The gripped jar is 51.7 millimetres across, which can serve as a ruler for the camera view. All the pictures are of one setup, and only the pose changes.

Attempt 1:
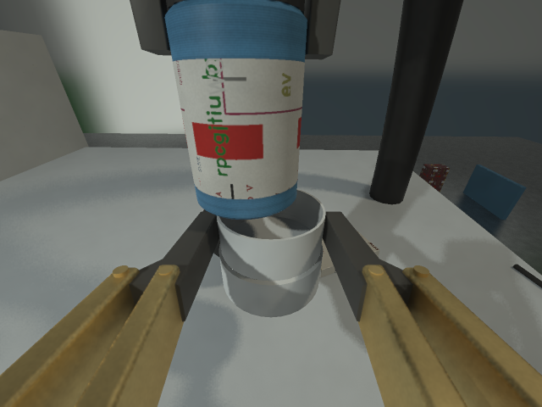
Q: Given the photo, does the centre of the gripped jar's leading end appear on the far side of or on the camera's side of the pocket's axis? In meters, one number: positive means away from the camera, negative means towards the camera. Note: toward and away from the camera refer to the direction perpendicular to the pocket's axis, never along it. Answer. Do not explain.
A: -0.0013
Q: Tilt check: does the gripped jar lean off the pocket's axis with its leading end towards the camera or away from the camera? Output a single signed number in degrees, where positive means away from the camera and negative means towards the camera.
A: 0
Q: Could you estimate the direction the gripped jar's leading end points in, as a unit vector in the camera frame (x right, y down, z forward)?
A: [0.00, 0.88, 0.48]
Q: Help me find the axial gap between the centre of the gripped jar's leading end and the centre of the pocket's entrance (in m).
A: 0.0086 m

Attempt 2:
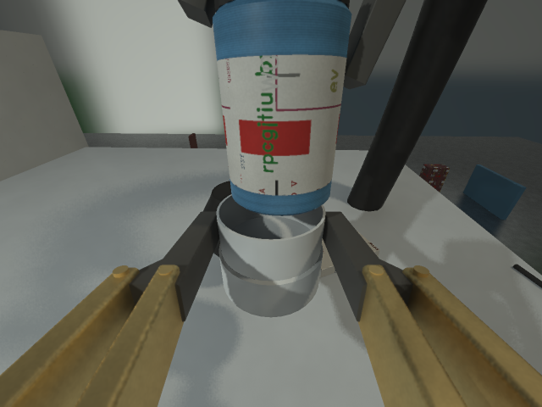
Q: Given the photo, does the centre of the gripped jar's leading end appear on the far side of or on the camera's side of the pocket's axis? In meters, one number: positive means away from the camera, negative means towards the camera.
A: -0.0004
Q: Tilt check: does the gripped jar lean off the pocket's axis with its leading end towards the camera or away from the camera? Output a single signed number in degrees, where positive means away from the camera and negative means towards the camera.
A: 0
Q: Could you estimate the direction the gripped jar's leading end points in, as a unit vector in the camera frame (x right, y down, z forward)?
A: [0.02, 0.88, 0.48]
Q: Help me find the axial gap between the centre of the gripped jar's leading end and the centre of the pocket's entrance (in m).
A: 0.0095 m

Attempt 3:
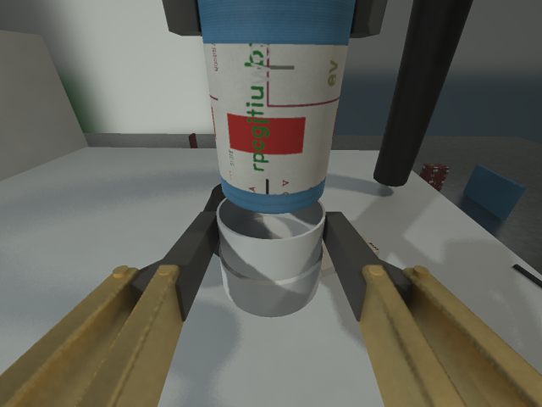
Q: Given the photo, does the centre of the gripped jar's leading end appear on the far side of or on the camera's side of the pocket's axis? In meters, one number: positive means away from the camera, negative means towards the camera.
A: -0.0028
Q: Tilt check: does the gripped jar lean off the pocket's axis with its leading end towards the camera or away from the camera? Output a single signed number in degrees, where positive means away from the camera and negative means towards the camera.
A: 6
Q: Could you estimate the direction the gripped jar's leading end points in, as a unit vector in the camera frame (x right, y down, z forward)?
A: [-0.01, 0.82, 0.57]
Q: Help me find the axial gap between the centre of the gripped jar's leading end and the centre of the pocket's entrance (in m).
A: 0.0144 m

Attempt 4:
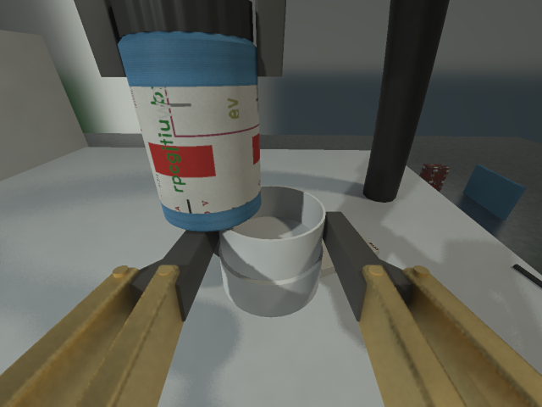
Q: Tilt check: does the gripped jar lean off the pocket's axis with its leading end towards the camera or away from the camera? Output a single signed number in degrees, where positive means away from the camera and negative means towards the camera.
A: 0
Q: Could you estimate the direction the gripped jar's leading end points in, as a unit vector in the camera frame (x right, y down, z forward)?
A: [0.00, 0.88, 0.48]
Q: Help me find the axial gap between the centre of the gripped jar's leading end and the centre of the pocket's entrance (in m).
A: 0.0009 m

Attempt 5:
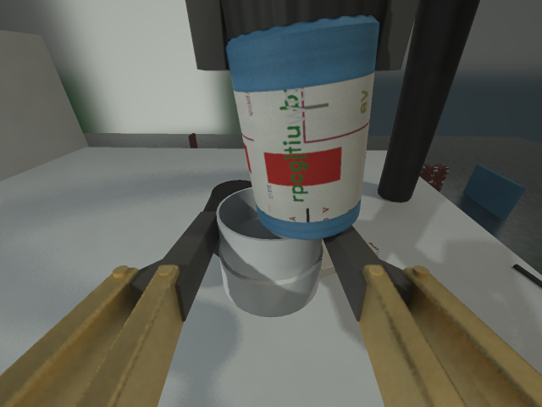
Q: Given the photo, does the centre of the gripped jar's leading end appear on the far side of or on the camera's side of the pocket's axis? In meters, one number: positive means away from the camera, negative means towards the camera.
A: -0.0057
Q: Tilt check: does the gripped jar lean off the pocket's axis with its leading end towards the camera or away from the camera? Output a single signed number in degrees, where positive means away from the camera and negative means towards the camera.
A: 5
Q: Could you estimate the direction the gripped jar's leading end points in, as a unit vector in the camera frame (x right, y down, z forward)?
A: [0.13, 0.83, 0.54]
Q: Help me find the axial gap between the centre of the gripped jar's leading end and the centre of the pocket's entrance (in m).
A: 0.0035 m
